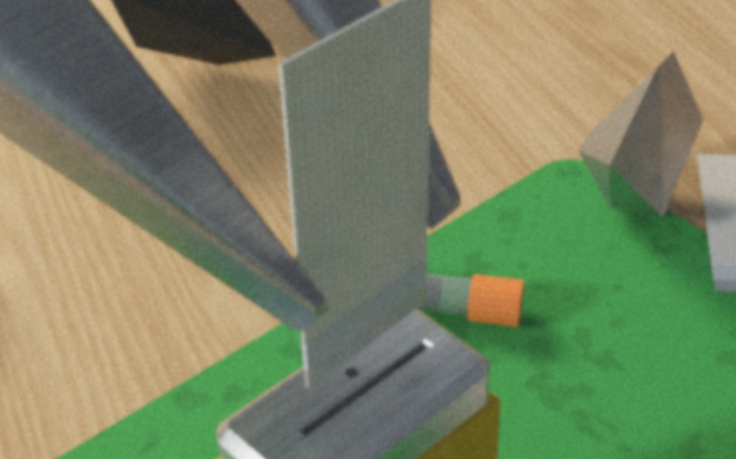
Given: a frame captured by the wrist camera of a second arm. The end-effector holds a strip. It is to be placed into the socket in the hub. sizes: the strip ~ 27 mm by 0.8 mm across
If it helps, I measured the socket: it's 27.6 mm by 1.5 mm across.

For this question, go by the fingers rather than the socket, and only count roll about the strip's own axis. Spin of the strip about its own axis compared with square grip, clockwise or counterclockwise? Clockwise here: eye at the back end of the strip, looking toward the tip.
Clockwise
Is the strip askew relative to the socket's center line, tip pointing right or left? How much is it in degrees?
1° left
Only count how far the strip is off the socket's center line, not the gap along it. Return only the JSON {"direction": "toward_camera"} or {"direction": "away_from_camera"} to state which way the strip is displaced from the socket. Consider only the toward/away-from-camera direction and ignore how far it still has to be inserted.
{"direction": "away_from_camera"}
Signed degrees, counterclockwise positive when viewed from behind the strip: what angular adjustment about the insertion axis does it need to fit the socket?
-2
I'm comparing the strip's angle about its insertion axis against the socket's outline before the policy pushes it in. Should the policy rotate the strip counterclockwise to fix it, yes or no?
No.
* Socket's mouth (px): (367, 386)
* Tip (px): (368, 342)
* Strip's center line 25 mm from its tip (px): (364, 224)
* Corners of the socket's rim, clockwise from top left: (299, 429), (423, 340), (430, 345), (305, 434)
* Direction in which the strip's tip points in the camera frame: [0.00, 0.72, 0.69]
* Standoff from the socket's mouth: 6.9 mm
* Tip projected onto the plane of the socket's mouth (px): (370, 371)
